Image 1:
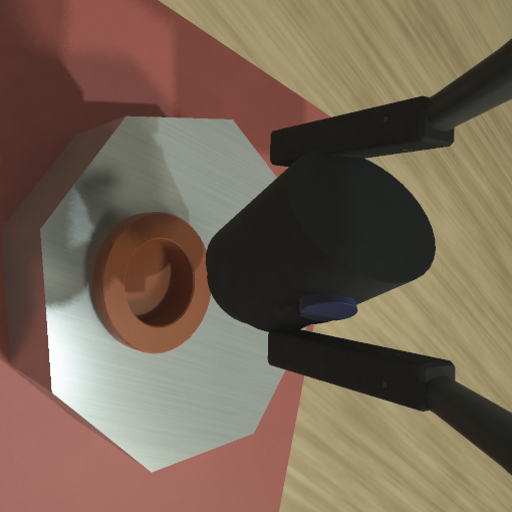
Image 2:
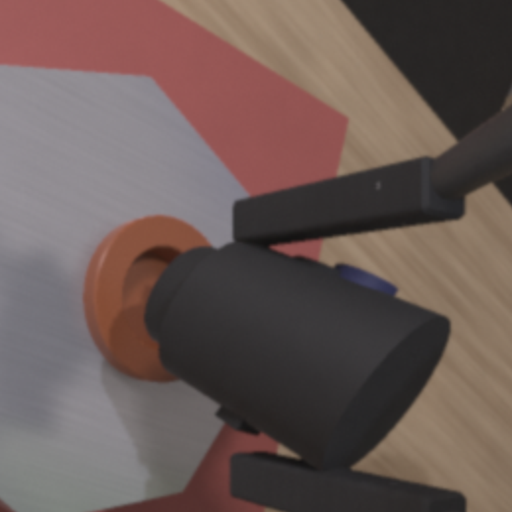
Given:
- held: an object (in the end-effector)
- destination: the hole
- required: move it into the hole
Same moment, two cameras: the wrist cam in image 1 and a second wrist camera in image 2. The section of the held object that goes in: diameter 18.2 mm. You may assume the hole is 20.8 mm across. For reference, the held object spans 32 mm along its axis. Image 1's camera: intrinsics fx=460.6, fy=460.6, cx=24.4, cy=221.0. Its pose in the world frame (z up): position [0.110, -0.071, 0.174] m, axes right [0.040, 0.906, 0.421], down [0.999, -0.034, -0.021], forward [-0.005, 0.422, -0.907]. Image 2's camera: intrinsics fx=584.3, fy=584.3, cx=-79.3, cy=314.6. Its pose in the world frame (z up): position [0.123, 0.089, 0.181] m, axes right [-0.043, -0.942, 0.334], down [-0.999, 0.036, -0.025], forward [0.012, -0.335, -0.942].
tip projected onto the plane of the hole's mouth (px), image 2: [123, 298]
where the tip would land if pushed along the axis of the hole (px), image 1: [193, 279]

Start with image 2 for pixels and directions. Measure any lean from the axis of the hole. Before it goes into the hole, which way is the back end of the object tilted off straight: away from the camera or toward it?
The back end is tilted 12° away from the camera.

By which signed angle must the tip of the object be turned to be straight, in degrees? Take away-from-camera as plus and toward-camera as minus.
+12°
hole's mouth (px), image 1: [161, 282]
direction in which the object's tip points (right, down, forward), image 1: [-0.16, 0.49, 0.86]
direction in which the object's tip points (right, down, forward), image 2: [-0.49, -0.45, 0.74]
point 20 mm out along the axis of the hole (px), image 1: [230, 292]

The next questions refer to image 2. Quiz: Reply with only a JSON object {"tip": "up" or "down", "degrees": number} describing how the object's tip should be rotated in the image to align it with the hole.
{"tip": "down", "degrees": 29}

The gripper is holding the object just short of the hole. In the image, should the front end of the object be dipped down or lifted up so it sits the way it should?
down
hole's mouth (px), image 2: [166, 298]
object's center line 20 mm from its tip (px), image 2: [295, 352]

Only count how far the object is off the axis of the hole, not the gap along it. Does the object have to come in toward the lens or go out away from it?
out
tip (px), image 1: [244, 286]
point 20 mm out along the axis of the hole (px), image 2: [253, 292]
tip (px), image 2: [181, 294]
